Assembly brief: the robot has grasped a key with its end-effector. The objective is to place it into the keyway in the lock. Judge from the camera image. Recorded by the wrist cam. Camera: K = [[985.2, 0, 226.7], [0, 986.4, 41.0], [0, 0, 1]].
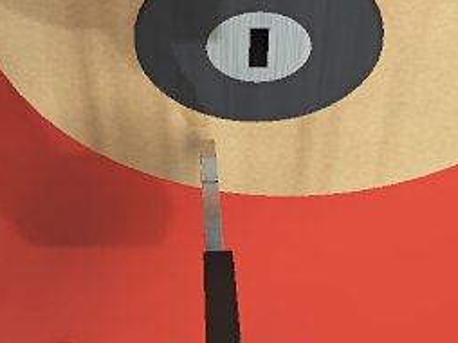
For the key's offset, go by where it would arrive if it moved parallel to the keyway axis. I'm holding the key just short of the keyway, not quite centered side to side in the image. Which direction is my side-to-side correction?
Rightward.
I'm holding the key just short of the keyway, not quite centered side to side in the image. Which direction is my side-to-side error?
Leftward.
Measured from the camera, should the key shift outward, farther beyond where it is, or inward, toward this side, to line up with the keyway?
Inward
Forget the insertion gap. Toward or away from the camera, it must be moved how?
Toward the camera
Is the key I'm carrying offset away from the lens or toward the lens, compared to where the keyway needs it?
It's offset away from the lens.
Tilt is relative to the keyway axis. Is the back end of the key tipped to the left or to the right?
right
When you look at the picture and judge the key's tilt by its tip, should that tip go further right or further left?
The tip should go further right.
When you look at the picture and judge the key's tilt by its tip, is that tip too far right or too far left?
The tip is too far left.
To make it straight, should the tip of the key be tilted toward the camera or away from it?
The tip should be tilted 12° toward the camera.
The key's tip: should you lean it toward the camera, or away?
toward
